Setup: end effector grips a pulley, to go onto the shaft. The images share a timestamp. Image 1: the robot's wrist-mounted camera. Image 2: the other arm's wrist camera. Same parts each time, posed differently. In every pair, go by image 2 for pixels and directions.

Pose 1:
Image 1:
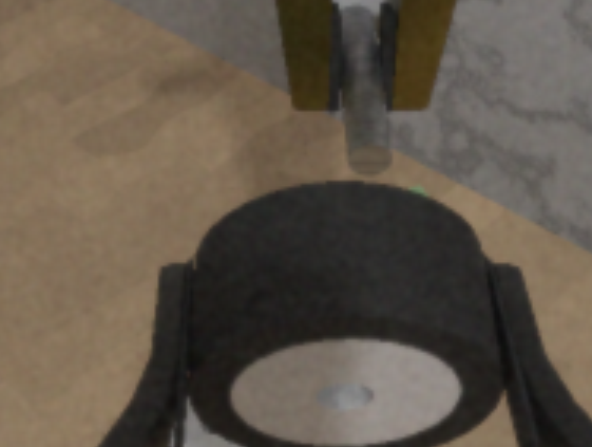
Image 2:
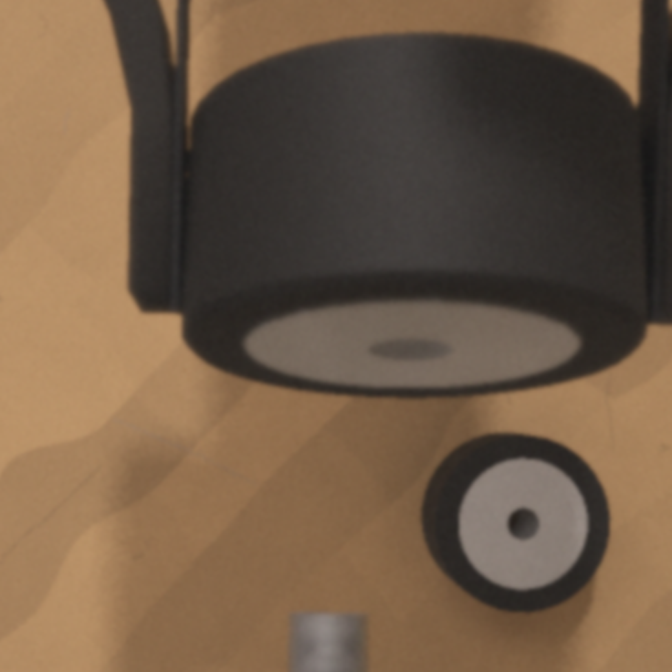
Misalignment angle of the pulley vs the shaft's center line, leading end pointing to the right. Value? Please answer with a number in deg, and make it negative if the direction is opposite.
0

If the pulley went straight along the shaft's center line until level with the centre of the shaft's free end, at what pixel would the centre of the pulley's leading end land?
(408, 616)

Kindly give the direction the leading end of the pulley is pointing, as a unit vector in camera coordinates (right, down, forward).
[-0.02, 0.97, -0.23]

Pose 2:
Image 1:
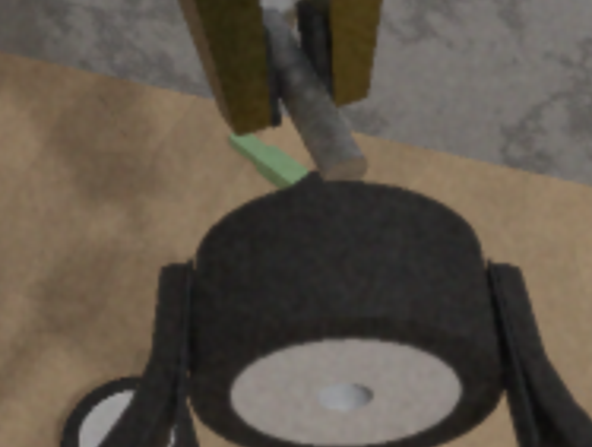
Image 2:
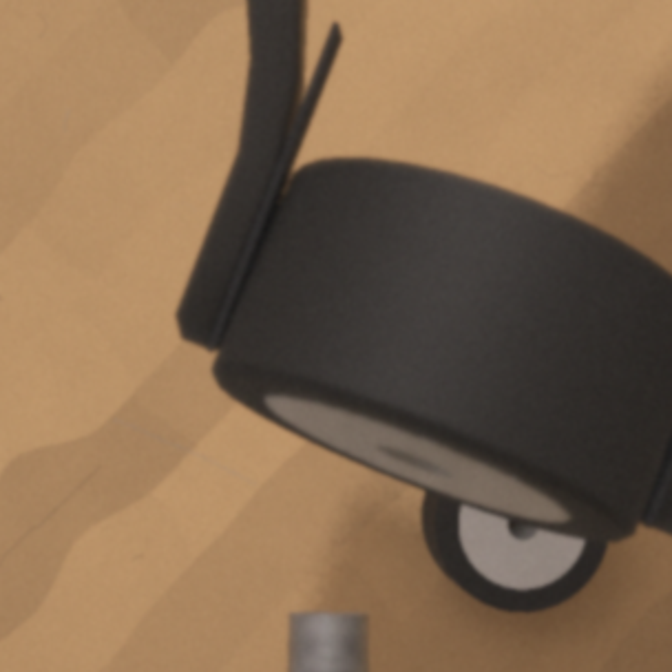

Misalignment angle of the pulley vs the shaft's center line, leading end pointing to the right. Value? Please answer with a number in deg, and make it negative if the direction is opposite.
-21

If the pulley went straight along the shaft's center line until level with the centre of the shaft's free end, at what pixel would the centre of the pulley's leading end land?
(413, 614)

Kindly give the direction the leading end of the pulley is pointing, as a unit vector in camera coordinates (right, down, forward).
[-0.37, 0.92, -0.15]

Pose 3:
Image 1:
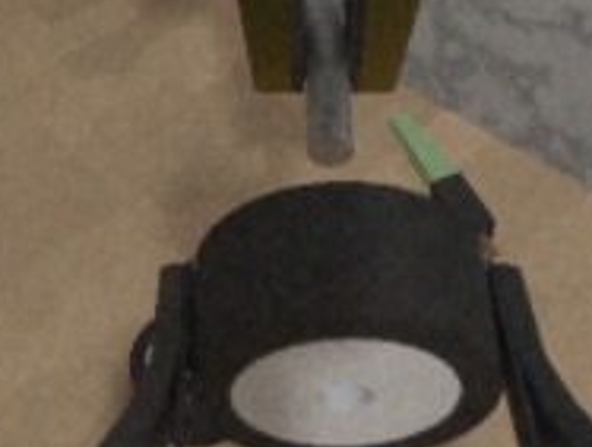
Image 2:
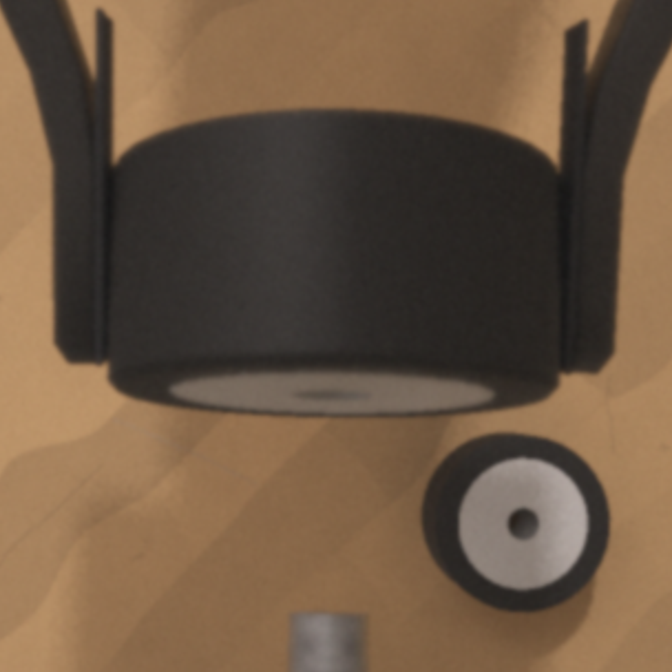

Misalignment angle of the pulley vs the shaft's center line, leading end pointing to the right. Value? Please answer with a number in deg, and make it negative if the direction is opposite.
0

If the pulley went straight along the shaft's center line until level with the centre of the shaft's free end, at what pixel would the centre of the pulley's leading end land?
(328, 613)

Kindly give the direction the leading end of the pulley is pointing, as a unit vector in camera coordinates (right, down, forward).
[-0.02, 0.99, -0.13]

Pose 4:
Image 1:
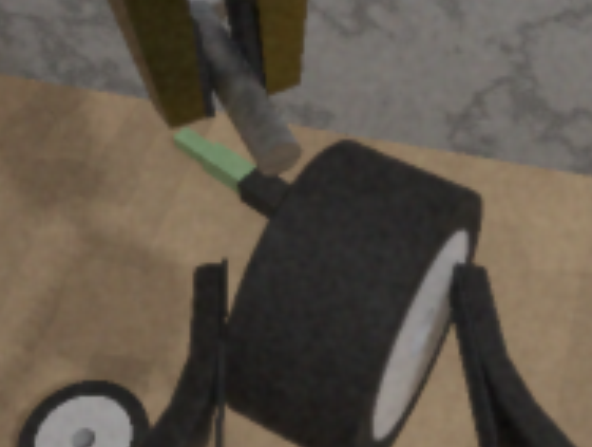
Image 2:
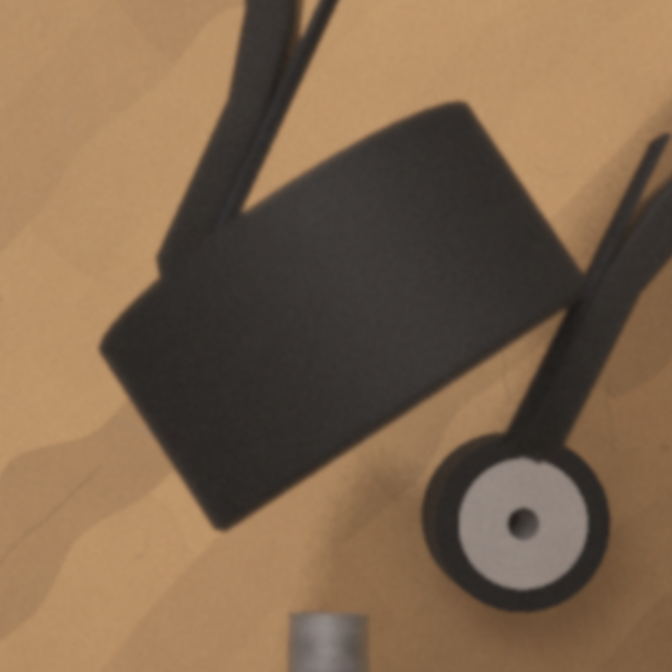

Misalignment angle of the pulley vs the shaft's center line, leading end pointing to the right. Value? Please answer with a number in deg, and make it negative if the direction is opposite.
34

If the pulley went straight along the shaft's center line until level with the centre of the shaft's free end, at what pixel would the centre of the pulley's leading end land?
(403, 614)

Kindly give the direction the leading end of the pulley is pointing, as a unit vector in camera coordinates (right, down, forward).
[0.55, 0.83, -0.06]

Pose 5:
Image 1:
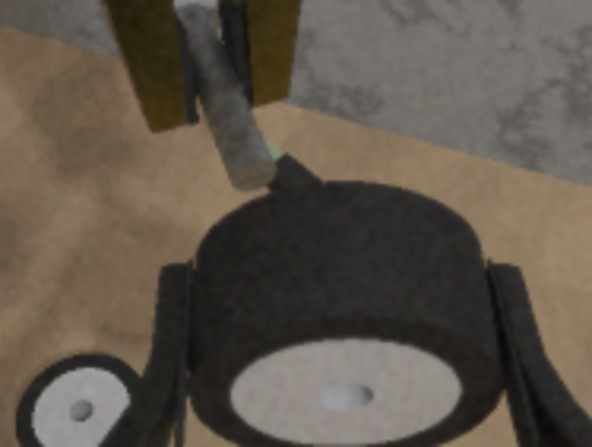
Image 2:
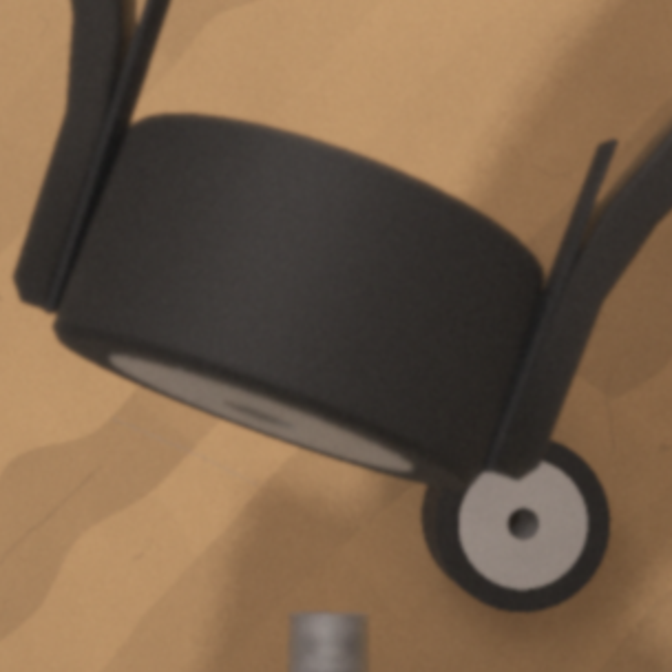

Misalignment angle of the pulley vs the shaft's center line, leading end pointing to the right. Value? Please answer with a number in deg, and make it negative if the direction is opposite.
-19

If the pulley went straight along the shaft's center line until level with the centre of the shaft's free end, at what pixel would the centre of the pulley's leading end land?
(256, 611)

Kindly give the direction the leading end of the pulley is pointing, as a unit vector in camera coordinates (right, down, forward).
[-0.34, 0.93, -0.12]
